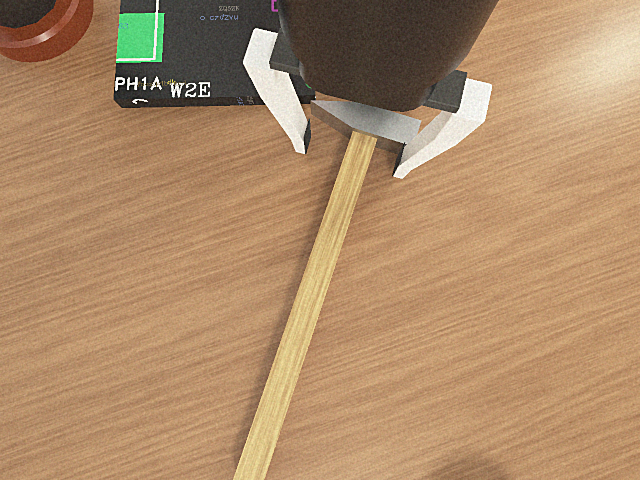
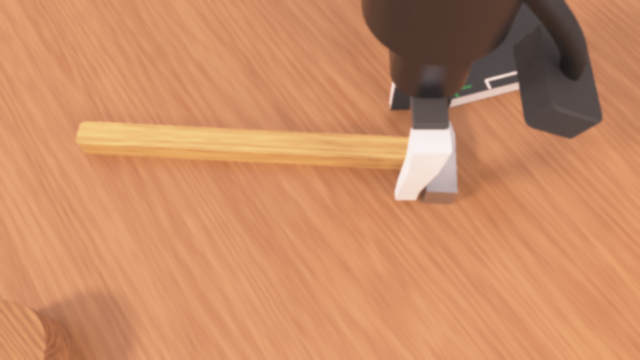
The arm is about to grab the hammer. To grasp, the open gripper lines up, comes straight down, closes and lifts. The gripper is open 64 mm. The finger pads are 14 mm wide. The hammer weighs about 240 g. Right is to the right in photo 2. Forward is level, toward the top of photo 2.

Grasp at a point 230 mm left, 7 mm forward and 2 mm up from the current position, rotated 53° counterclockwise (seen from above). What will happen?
A finger catches its edge, and pushes it aside.
